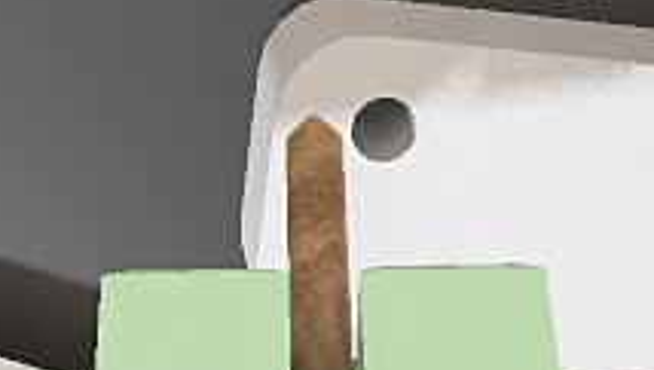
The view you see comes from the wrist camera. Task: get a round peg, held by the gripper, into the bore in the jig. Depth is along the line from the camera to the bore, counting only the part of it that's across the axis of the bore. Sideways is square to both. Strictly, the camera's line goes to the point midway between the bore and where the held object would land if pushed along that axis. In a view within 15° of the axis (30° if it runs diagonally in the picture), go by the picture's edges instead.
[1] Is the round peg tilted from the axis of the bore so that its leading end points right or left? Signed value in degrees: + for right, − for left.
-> 17

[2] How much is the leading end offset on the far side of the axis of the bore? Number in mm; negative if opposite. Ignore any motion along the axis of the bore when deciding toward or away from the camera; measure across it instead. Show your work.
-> Leading end at x=313, y=118, bore at x=384, y=130
Gap along the axis ≈ 3.9 mm
Pushed straight in, it lands at x=308, y=106
Its miss has a component of 56.3 px toward the camera
Scale that way ≈ 10.42 px/mm
Offset = 56.3 / 10.42 = 5.4 mm
Answer: -5.4

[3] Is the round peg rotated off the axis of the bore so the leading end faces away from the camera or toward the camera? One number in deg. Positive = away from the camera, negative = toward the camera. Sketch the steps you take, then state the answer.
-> Leading end at x=313, y=118
20 mm back along its center line: x=319, y=296
If it were straight, that would be at x=344, y=191
The difference has a component of 95.4 px away from the camera
At about 11.64 px/mm, that's 95.4 / 11.64 = 8.2 mm
Its rear end leans asin(8.2 / 20) = 24° that way, so its leading end points toward the camera
Answer: -24

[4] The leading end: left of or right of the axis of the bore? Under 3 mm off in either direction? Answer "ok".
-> Left
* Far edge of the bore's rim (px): x=397, y=158
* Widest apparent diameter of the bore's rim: 68 px
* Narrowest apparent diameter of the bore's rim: 63 px
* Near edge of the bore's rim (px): x=370, y=101
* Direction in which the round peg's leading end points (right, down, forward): [-0.02, -0.84, 0.54]
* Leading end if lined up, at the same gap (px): x=391, y=143
